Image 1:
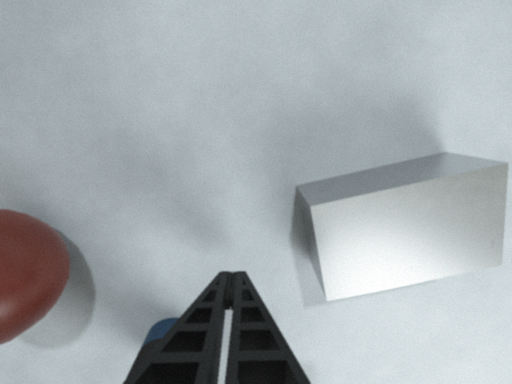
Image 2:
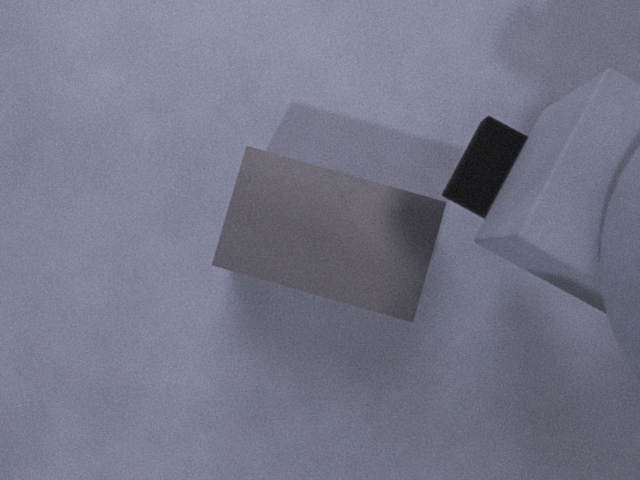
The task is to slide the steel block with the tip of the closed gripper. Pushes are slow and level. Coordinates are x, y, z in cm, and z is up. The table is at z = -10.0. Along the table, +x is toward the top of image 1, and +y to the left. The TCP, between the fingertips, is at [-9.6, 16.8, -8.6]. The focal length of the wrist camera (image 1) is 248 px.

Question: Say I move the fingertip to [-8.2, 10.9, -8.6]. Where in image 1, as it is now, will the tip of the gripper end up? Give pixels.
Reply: [345, 252]

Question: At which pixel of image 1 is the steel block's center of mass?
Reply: [389, 221]

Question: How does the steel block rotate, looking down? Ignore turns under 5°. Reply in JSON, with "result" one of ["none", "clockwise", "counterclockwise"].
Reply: {"result": "counterclockwise"}

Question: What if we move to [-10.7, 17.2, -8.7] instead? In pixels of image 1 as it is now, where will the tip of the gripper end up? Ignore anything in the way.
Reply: [227, 293]

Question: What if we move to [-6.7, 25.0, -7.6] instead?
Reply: [50, 237]
